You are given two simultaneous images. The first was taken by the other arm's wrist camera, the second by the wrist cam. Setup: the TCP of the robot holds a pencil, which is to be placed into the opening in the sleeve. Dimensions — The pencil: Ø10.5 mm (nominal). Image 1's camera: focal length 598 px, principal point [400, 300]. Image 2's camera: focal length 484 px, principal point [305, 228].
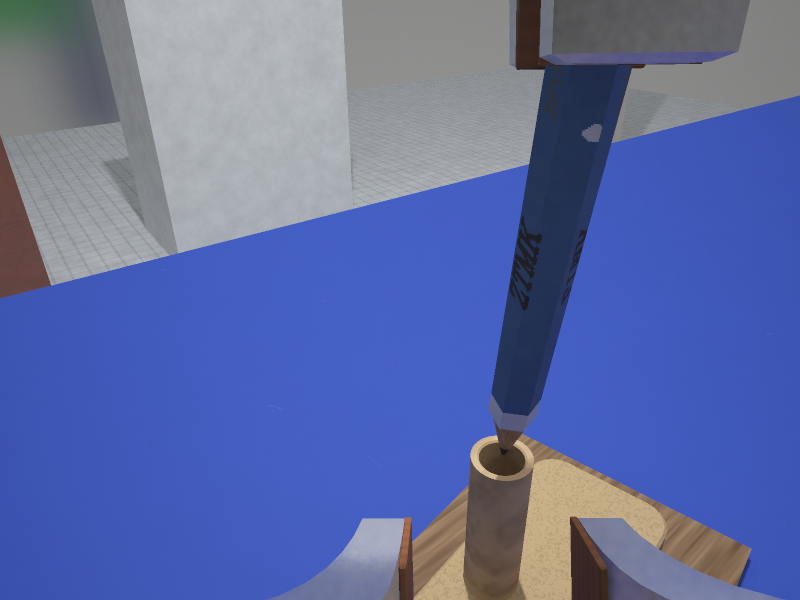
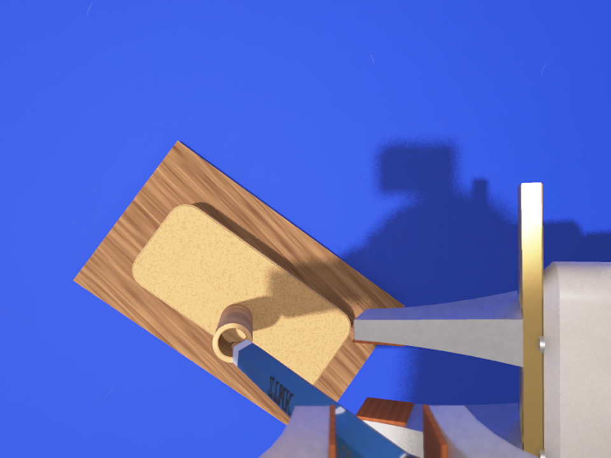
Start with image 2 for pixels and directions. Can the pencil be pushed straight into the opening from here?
No. Swing the pencil's rear end 17 degrees left, pivoting on its leading end. Then guide it straight in.
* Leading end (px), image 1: [503, 453]
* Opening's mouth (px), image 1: [502, 457]
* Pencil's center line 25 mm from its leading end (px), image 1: [516, 393]
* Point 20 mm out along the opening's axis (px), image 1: [508, 391]
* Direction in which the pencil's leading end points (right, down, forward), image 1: [0.02, 0.69, 0.73]
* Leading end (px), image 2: [232, 343]
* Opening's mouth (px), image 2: [232, 343]
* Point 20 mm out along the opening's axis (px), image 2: [230, 357]
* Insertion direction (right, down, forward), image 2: [-0.11, -0.02, 0.99]
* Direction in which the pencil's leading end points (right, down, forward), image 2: [-0.39, 0.00, 0.92]
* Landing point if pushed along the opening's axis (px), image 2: [232, 342]
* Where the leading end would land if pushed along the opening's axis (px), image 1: [503, 457]

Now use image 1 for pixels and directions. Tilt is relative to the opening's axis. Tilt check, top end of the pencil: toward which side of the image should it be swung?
Left

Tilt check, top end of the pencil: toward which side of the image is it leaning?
Right
